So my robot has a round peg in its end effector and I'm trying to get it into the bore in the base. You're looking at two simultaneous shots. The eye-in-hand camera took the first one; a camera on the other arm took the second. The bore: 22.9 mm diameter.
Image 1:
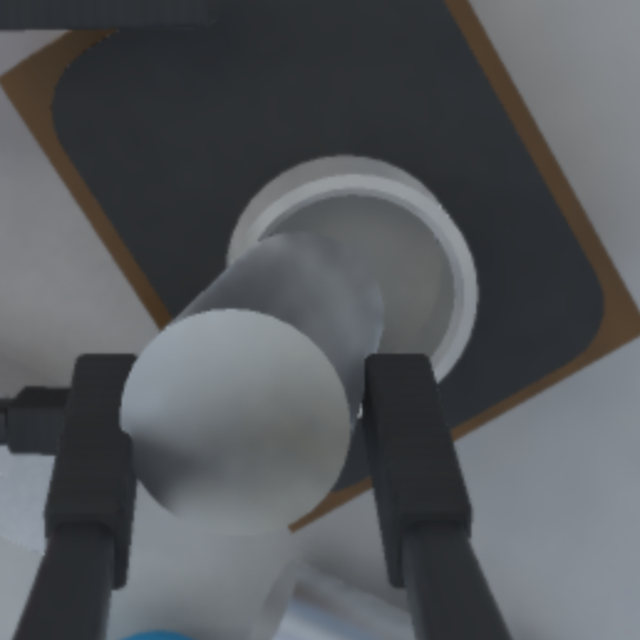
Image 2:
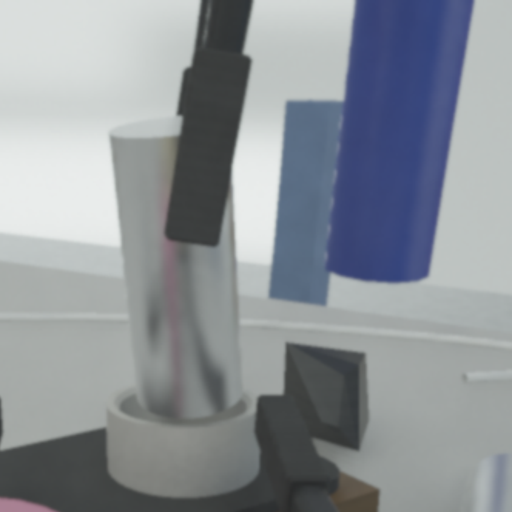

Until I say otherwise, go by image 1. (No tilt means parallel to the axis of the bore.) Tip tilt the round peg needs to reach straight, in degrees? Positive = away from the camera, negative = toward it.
-7°
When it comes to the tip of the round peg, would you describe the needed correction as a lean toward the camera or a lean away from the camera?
Toward
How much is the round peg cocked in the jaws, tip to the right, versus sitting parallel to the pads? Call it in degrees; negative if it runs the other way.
10
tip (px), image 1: (299,315)
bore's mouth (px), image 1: (351,299)
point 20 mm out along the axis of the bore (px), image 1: (369,353)
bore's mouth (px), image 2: (182,400)
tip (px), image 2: (189,392)
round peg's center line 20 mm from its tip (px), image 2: (181,281)
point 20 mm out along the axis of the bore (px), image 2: (182,290)
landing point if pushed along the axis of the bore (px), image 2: (189,411)
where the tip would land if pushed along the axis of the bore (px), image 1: (298,306)
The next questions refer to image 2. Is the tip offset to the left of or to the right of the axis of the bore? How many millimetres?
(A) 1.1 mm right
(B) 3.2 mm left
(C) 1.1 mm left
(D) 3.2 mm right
A
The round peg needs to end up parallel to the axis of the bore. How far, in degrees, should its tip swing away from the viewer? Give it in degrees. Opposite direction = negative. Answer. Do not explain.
-10
